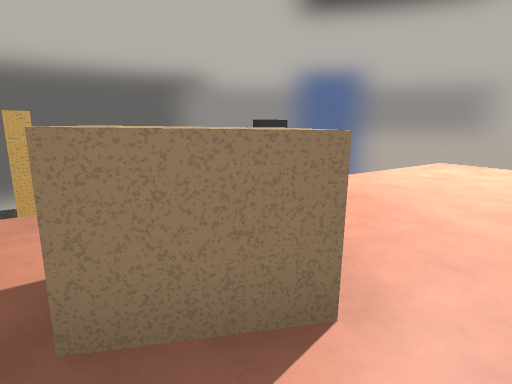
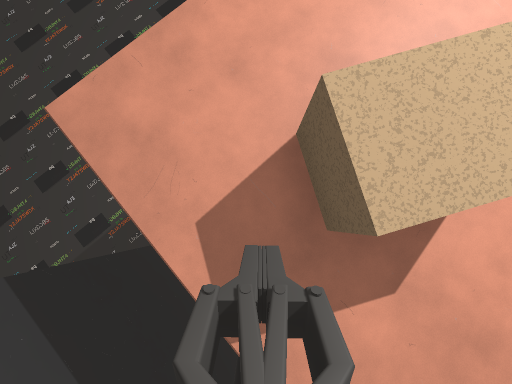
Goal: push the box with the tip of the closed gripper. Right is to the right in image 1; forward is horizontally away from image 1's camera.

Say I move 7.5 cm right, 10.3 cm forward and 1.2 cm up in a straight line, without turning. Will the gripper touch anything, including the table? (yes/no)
yes
